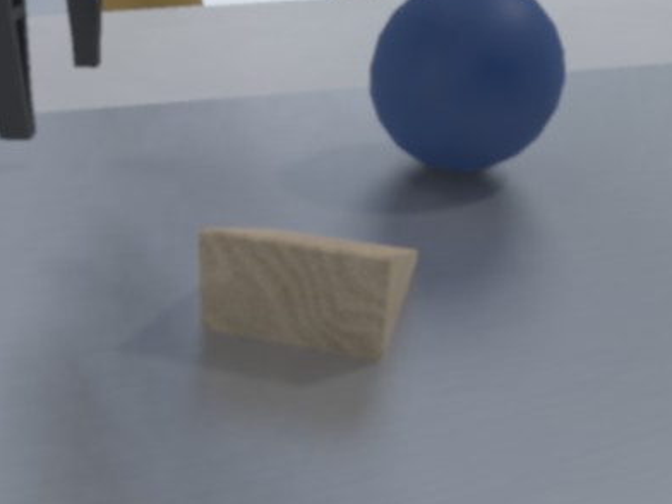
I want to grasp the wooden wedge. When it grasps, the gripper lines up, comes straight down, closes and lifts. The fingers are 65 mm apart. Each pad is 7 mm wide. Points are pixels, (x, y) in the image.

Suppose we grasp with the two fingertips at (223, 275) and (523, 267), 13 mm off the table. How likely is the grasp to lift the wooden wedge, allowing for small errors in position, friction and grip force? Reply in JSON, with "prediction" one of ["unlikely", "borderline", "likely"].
{"prediction": "unlikely"}
